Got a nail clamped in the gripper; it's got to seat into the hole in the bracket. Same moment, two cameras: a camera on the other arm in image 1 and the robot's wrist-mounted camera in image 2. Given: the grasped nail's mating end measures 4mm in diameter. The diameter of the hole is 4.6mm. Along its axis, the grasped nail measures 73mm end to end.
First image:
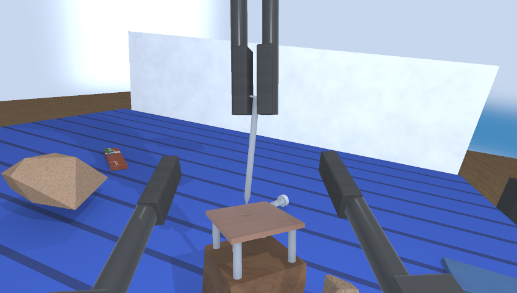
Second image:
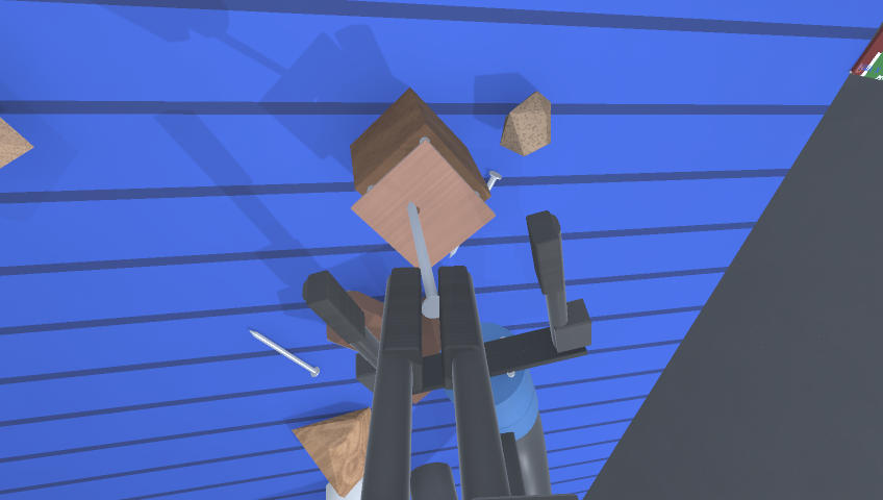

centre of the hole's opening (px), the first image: [246, 215]
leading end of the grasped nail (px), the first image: [246, 204]
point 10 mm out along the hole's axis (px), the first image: [245, 200]
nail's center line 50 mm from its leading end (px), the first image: [253, 132]
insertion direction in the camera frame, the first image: [0.00, 1.00, 0.09]
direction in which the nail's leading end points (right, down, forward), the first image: [-0.10, 0.97, 0.21]
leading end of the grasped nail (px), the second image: [410, 201]
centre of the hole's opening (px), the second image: [414, 210]
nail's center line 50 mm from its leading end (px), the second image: [425, 266]
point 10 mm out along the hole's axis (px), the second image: [414, 219]
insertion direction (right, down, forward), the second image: [-0.04, -0.49, 0.87]
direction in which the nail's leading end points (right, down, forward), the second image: [-0.17, -0.56, 0.81]
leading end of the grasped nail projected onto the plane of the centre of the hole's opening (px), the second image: [410, 197]
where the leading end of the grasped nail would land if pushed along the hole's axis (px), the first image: [246, 211]

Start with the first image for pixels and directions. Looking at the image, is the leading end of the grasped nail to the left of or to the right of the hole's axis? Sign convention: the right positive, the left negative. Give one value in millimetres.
0.3

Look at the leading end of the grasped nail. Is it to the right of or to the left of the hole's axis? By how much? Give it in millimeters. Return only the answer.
right, 0.3 mm

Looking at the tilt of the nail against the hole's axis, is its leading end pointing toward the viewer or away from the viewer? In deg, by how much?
away, 7.5 degrees

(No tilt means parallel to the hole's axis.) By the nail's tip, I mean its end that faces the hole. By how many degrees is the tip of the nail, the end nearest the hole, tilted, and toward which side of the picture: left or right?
5.3° to the left

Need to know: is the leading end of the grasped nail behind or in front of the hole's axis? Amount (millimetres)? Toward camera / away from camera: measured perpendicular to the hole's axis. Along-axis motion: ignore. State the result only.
behind, 6.8 mm

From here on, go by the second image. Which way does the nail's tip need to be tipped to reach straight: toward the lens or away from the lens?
Away from the lens, by 5.1°.

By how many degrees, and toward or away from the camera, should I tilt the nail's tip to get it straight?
5.1 degrees, away from the camera.
